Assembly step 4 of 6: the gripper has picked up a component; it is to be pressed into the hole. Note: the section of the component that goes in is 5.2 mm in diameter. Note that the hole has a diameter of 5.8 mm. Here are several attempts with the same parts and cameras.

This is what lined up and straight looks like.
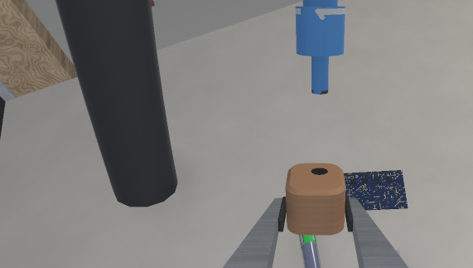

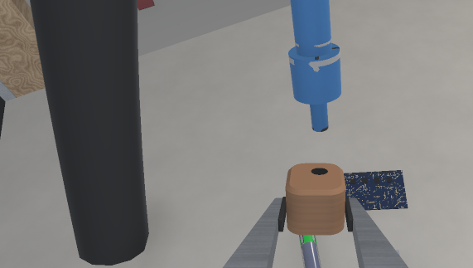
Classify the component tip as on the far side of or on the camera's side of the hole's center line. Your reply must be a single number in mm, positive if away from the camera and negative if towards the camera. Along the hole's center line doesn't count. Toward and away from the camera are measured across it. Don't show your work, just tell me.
-4
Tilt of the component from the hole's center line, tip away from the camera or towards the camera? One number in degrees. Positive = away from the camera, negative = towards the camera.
12
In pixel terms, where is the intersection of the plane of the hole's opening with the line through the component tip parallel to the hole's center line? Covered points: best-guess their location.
(320, 176)

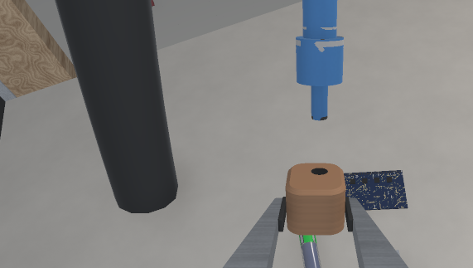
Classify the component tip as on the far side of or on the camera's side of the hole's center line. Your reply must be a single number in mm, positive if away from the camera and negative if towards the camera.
0
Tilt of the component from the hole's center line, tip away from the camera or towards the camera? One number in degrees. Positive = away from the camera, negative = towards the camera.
0
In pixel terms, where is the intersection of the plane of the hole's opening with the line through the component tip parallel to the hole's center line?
(319, 171)
